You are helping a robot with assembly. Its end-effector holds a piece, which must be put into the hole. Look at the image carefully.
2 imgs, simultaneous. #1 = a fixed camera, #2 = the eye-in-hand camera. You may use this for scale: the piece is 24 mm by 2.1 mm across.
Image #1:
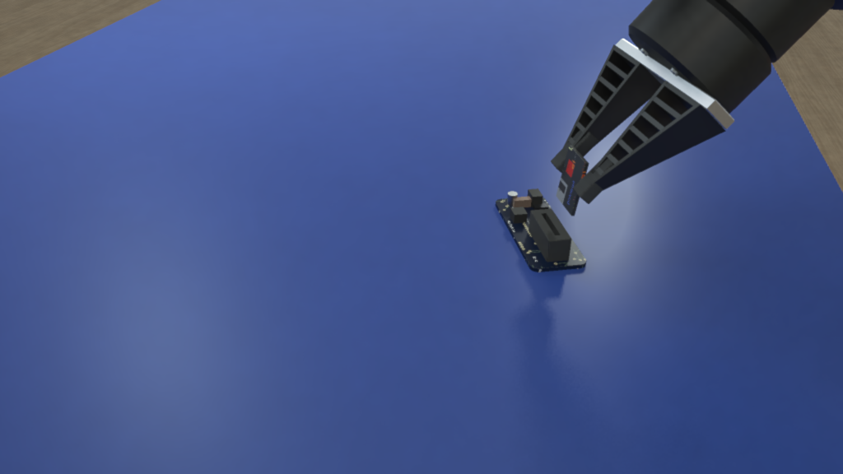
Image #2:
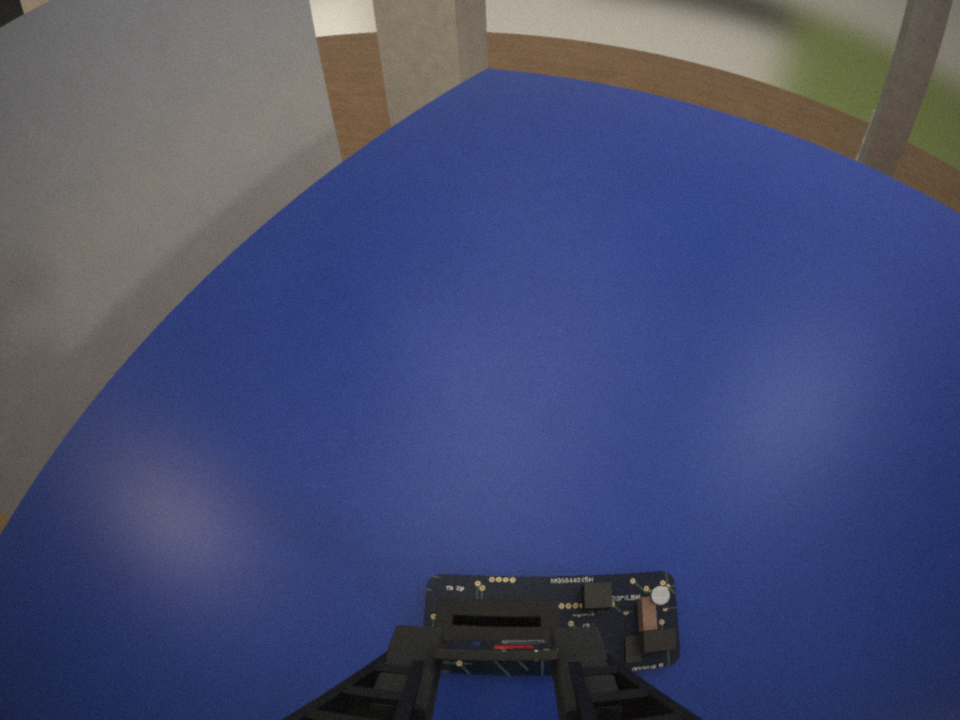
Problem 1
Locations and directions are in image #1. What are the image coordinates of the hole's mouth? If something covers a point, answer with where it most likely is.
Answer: [550, 224]
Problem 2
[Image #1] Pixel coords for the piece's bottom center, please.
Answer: [564, 205]
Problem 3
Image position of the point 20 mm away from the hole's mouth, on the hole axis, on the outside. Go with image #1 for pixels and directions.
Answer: [554, 192]
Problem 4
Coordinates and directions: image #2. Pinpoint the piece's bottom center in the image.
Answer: [496, 644]
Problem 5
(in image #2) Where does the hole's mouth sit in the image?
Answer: [496, 621]
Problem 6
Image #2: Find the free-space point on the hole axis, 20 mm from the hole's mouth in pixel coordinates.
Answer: [495, 612]
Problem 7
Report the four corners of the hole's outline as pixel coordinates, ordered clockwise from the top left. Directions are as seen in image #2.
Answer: [452, 614], [540, 616], [540, 627], [452, 624]
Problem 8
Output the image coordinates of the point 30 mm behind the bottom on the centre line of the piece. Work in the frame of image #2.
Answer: [496, 655]
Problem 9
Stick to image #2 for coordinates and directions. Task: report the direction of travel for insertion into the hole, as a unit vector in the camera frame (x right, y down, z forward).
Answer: [0.03, 0.63, 0.78]
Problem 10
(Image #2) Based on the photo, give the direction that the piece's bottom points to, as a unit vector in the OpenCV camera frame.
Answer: [0.02, 0.51, 0.86]
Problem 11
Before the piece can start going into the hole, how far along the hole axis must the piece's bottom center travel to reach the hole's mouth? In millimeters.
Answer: 10.9 mm
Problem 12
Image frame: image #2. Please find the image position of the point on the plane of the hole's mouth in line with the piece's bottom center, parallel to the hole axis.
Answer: [497, 646]
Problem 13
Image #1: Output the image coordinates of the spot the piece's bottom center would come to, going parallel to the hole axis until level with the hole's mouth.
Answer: [562, 222]
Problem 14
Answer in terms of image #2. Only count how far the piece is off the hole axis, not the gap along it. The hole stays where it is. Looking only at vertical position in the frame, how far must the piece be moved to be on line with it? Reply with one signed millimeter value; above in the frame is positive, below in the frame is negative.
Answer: +7.5 mm
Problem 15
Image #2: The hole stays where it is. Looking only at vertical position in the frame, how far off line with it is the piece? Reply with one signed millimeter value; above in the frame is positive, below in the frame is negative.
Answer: -7.5 mm
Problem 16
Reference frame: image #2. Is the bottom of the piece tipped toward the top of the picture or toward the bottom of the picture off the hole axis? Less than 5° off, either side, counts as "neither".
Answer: Up
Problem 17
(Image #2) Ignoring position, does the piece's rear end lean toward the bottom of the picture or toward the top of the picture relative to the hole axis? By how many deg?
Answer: Down, 8°
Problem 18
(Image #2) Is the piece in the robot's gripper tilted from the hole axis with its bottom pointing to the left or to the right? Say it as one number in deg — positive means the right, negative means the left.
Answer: -1
